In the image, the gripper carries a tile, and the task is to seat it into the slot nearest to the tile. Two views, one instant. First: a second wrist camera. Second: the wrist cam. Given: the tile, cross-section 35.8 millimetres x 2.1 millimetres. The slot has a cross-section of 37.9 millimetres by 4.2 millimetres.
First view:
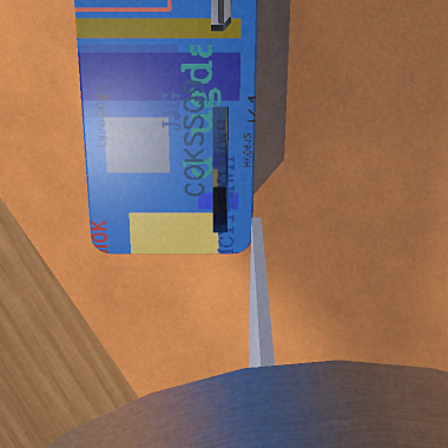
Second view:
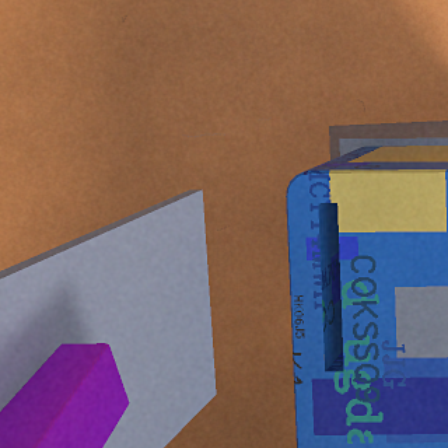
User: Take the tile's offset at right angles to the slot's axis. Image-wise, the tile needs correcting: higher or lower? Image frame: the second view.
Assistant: Lower

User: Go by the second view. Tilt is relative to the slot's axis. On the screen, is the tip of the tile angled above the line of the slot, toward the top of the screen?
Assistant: Yes

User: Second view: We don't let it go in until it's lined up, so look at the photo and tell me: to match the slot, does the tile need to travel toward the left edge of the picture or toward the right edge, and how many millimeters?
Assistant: Toward the right edge, 7 mm

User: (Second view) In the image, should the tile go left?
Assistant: No

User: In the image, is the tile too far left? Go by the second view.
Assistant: Yes

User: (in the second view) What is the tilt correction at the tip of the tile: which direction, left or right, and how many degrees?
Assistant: Right, 1.7°
